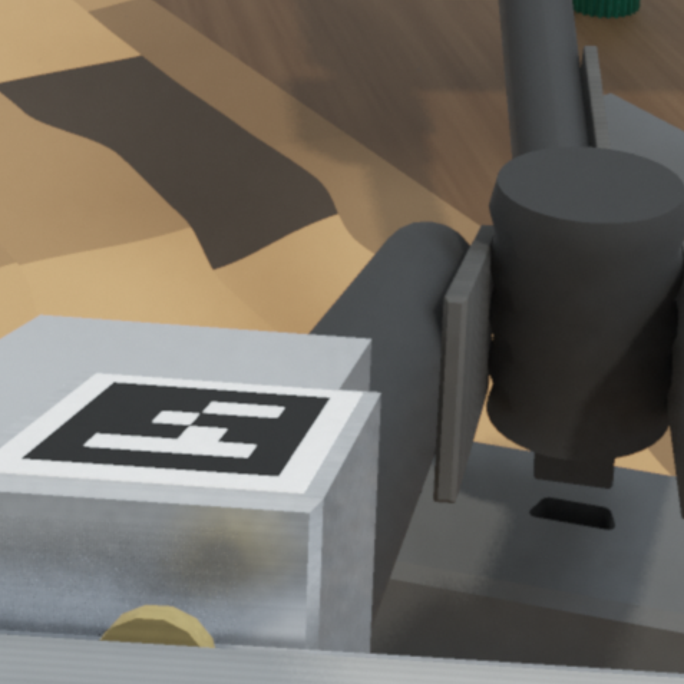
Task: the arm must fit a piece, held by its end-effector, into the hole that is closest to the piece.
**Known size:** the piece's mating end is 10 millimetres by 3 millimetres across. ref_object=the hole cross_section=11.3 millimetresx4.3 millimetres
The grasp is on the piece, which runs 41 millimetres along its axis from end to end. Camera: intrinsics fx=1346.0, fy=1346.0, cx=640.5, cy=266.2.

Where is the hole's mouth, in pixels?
[574, 512]

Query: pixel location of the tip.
[574, 476]

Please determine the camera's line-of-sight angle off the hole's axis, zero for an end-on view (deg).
48.3 deg

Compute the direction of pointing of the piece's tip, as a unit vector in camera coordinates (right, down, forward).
[-0.07, 0.85, 0.52]

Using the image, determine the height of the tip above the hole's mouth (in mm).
8 mm

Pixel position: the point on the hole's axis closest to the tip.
[577, 464]

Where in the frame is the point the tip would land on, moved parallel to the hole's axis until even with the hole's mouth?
[570, 524]

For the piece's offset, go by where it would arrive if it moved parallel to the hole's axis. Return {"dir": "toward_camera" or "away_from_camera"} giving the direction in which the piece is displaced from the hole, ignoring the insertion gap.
{"dir": "toward_camera"}

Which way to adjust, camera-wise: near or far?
Far.

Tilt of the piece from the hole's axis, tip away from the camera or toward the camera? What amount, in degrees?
Toward, 0.1 deg

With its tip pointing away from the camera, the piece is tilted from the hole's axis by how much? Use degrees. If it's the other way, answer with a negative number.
-0.1
